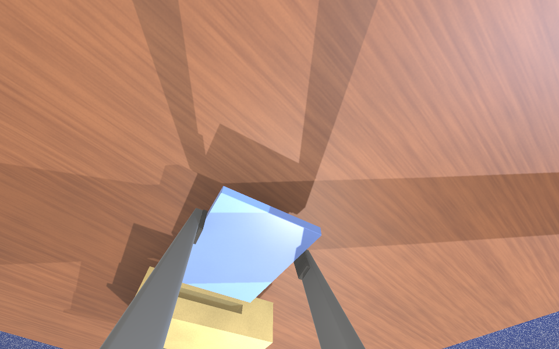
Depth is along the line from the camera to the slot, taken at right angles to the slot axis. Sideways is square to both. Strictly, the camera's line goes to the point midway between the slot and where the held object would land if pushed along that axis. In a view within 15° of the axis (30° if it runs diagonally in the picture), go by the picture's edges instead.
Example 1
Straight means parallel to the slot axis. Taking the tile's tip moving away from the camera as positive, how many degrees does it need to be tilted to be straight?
-2°

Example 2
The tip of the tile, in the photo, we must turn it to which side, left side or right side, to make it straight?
right

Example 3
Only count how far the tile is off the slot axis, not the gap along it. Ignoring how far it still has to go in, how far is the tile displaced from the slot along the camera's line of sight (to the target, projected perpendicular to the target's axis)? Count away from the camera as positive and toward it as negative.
+2.3 mm
